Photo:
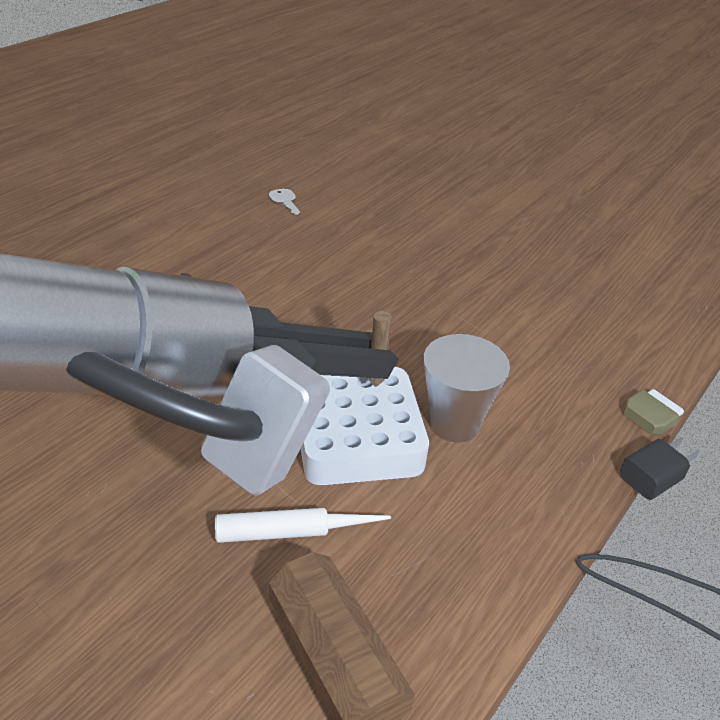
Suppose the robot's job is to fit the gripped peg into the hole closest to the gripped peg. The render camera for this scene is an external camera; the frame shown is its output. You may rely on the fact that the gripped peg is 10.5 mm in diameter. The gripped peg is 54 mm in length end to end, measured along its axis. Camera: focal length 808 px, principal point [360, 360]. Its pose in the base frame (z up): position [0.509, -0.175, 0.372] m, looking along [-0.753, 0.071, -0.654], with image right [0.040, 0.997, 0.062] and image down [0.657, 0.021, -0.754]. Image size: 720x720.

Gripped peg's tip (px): [375, 385]
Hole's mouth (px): [369, 400]
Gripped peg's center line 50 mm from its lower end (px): [382, 322]
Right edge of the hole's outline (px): [378, 401]
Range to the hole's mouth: 50.9 cm
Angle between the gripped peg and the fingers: 63 deg

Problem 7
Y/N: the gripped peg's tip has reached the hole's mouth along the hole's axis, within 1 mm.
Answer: No
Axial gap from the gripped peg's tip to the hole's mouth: 11 mm
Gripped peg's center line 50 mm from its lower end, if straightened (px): [382, 322]
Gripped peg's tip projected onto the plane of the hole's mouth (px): [374, 398]

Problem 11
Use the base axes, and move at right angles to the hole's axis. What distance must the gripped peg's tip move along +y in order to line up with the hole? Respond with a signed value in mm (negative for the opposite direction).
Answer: -3

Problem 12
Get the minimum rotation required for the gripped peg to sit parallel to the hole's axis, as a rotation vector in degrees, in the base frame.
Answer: [0, 0, 0]

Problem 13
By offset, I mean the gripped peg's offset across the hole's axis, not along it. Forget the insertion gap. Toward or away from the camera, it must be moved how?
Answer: Toward the camera

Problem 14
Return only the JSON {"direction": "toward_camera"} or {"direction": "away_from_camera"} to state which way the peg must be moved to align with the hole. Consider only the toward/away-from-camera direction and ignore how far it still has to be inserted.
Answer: {"direction": "toward_camera"}

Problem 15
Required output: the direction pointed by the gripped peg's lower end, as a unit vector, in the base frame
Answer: [0.00, 0.00, -1.00]

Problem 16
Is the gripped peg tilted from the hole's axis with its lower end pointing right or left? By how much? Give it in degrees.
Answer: 0 deg

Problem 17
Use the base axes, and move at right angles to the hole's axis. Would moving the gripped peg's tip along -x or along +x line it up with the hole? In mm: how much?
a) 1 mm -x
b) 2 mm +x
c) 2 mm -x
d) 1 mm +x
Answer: b

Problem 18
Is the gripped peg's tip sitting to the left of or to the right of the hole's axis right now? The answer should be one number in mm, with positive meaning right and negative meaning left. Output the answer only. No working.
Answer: +3

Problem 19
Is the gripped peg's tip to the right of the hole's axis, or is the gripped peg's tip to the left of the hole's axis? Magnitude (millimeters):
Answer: Right, 3 mm
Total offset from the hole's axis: 4 mm
